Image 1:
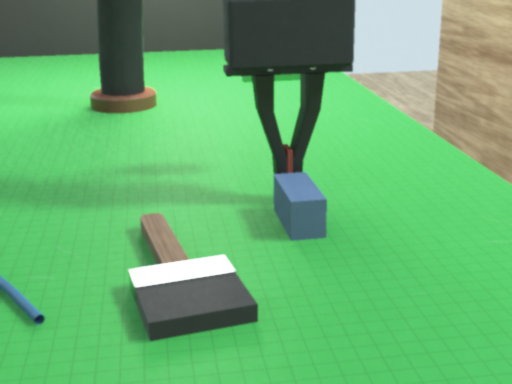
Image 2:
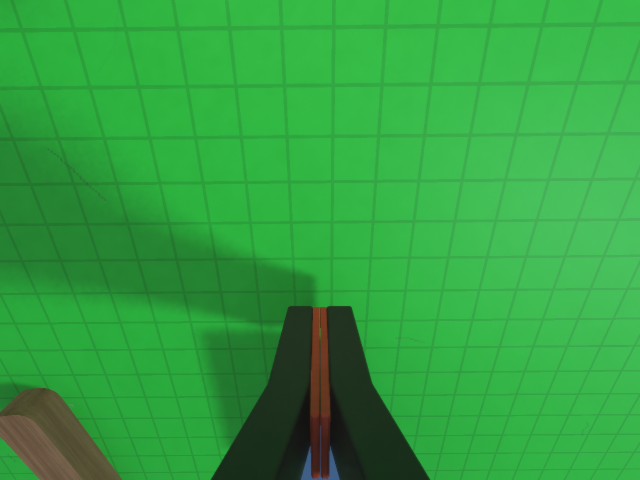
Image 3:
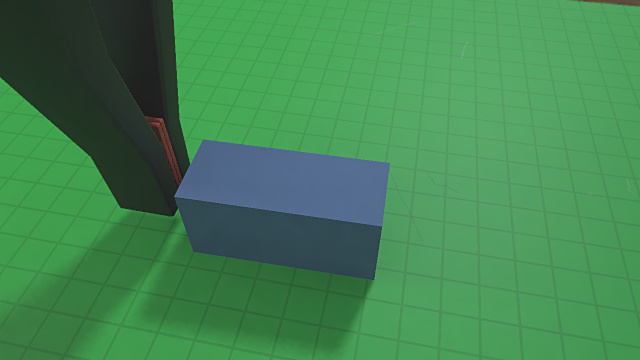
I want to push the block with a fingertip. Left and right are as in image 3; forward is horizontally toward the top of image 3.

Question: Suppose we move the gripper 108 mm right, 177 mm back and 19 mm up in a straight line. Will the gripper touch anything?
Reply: Yes
